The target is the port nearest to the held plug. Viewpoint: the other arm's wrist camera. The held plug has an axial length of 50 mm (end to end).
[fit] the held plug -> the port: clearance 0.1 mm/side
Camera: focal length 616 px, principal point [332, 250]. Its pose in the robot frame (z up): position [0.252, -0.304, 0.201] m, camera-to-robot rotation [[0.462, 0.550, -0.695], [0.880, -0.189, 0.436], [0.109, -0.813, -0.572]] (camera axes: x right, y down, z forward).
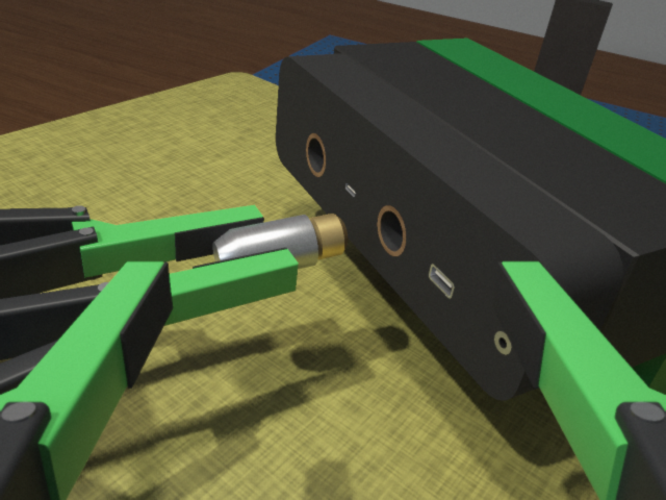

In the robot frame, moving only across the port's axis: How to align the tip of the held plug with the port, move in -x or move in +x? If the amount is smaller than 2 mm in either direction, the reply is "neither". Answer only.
+x

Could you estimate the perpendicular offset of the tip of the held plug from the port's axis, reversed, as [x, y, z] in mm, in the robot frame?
[3.0, 0.0, -1.7]

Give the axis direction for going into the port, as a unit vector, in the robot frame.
[0.00, 1.00, 0.00]

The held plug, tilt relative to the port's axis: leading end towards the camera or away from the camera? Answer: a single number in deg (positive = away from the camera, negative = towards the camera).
-7

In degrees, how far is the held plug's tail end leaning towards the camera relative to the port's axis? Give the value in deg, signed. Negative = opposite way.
-7

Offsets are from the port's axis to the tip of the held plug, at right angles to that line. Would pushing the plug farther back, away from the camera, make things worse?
Yes
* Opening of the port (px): [391, 231]
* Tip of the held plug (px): [341, 233]
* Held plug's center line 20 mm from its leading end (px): [293, 243]
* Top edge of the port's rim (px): [387, 210]
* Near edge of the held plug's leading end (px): [347, 231]
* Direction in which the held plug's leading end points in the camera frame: [0.92, -0.21, 0.33]
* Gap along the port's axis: 0.0216 m
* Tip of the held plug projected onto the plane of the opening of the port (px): [388, 223]
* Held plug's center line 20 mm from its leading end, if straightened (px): [295, 242]
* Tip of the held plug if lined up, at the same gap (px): [344, 240]
